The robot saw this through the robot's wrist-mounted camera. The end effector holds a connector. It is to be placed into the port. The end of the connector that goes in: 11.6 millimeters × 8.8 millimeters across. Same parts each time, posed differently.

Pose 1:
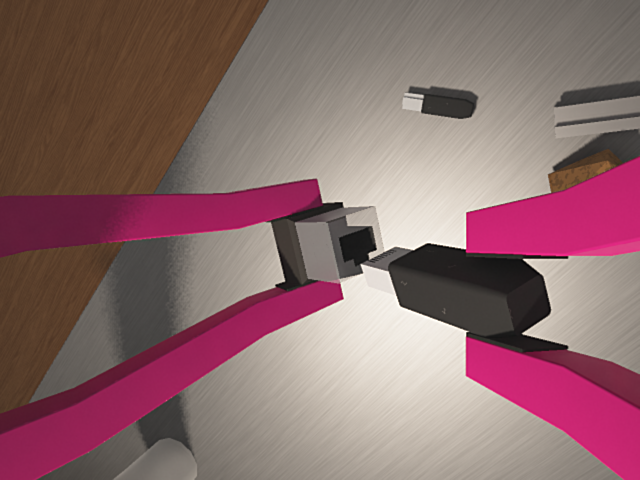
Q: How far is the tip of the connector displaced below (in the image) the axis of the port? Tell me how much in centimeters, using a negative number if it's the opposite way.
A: 0.6
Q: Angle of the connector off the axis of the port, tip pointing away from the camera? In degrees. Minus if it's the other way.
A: 7
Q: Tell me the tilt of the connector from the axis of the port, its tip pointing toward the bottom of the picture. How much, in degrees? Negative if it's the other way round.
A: -5
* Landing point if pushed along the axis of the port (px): (366, 264)
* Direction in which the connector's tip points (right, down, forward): [-0.44, -0.10, 0.89]
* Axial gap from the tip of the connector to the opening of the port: 0.6 cm

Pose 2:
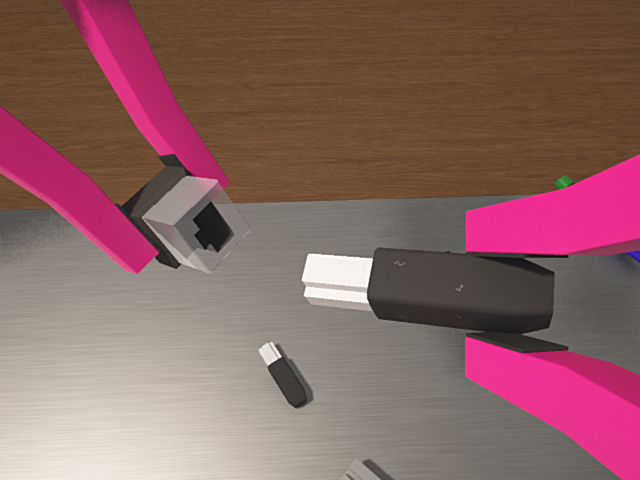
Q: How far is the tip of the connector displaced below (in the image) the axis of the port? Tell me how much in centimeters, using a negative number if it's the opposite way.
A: 0.6
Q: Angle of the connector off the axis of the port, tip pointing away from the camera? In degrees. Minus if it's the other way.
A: -24
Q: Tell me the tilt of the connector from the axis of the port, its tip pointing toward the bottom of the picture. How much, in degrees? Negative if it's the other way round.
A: 9
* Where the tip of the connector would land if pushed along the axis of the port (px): (231, 254)
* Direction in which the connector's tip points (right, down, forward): [-0.94, -0.06, 0.34]
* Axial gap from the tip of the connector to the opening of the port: 3.2 cm

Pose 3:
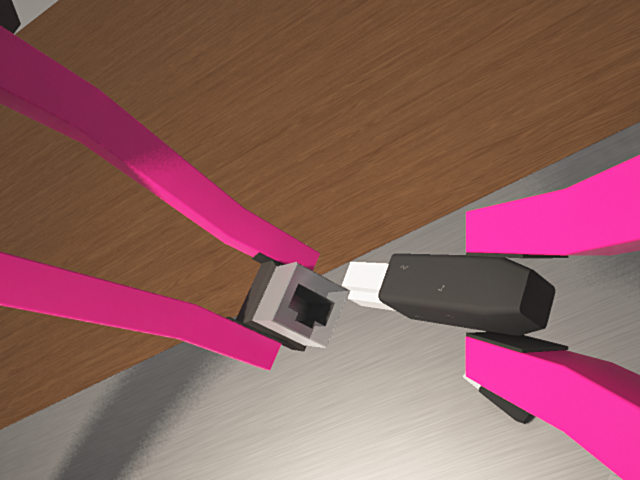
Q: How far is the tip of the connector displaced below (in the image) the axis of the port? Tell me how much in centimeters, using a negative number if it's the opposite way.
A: -0.5
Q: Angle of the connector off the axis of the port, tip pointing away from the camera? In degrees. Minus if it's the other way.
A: -11
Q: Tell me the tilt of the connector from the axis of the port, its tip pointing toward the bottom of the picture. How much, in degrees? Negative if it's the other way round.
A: -8
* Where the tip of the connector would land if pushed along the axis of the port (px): (344, 284)
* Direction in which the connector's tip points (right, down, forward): [-0.59, 0.00, 0.81]
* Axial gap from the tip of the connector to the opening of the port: 0.9 cm
